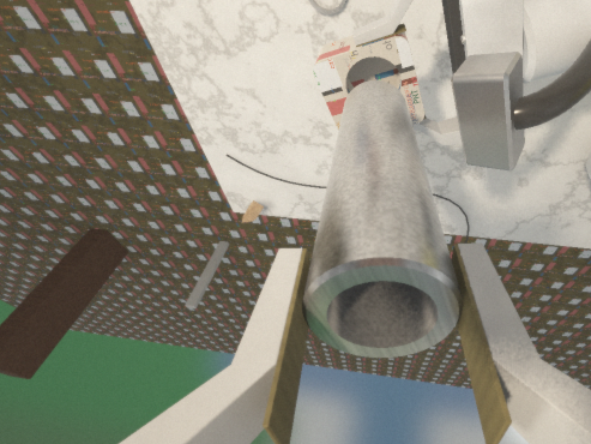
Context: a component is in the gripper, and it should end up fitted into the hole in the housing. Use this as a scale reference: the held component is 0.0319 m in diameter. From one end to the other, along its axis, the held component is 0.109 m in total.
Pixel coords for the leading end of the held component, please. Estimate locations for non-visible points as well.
x=375, y=111
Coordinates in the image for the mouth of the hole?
x=373, y=84
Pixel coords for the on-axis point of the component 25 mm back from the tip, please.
x=376, y=133
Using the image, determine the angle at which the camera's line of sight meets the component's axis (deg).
22
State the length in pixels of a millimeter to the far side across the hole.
1.5
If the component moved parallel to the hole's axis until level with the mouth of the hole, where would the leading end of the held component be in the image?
x=374, y=77
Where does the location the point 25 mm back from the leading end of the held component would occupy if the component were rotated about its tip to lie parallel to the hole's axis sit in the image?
x=376, y=139
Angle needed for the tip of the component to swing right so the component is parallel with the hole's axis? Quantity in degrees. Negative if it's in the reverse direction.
0
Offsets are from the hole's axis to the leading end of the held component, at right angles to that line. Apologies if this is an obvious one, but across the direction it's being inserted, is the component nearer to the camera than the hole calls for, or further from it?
nearer
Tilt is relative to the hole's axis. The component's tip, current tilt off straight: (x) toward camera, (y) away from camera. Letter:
y
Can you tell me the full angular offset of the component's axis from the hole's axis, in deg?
7
